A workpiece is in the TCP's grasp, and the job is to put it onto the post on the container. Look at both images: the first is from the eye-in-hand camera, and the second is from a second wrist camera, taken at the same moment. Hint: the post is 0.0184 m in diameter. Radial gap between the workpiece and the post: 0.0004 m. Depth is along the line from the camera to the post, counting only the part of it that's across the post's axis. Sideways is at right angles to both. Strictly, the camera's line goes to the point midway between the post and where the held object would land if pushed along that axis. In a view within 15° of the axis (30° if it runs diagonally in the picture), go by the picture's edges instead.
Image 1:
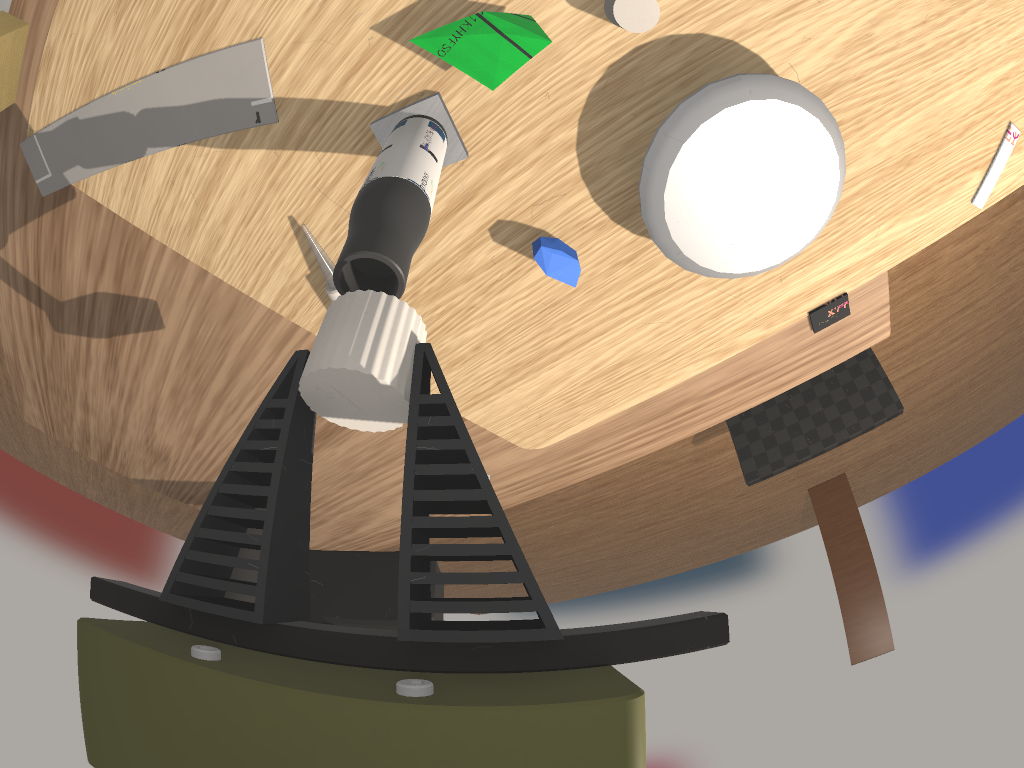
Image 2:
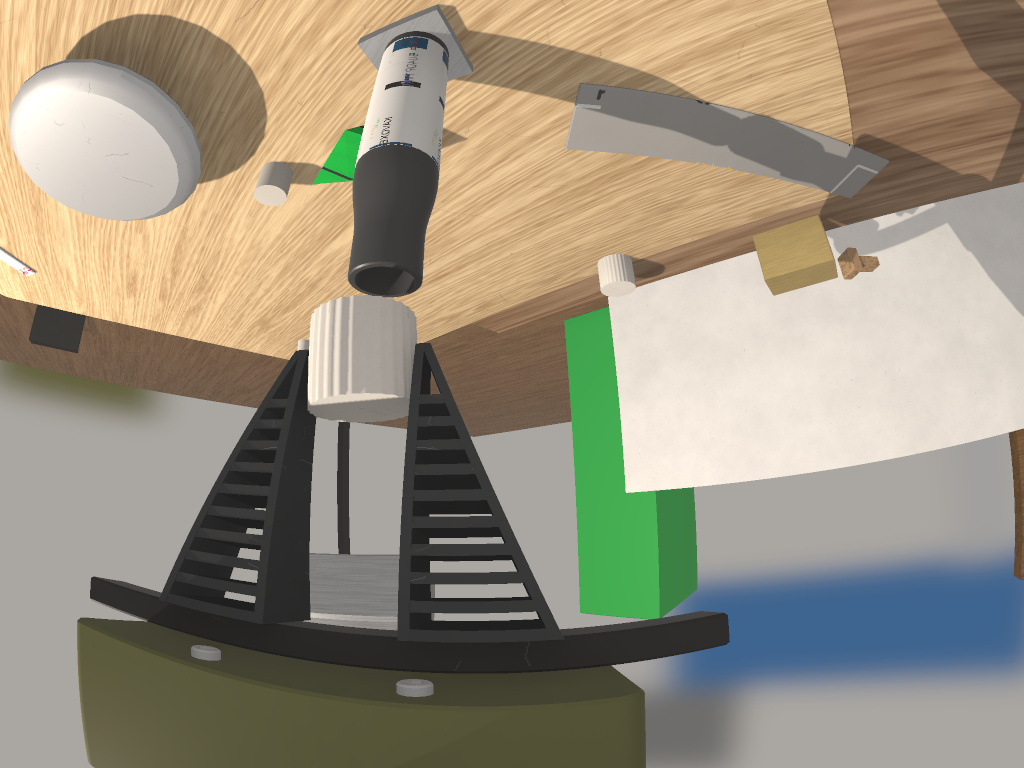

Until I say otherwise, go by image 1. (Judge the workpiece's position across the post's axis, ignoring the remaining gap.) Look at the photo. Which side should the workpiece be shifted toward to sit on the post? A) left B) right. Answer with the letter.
A
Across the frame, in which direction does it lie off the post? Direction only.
right
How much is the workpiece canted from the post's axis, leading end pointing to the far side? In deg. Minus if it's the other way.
-4.2
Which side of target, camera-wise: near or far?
Far.
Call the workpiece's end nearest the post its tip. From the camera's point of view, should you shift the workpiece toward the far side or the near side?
The near side
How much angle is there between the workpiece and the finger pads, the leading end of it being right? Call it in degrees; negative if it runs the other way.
+4.4
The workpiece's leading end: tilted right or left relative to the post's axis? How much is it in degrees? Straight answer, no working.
right, 2.9°
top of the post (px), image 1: (368, 282)
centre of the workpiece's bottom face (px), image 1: (375, 327)
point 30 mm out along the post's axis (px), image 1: (341, 380)
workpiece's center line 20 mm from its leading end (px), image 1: (354, 401)
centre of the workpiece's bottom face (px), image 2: (363, 320)
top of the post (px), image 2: (384, 281)
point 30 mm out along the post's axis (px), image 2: (377, 404)
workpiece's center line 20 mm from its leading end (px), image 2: (363, 407)
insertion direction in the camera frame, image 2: [-0.04, -0.97, 0.25]
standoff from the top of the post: 11.7 mm
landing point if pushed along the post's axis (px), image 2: (367, 274)
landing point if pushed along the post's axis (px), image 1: (384, 294)
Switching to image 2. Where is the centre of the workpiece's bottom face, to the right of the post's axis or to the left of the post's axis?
left
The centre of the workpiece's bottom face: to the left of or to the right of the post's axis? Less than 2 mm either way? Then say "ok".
left
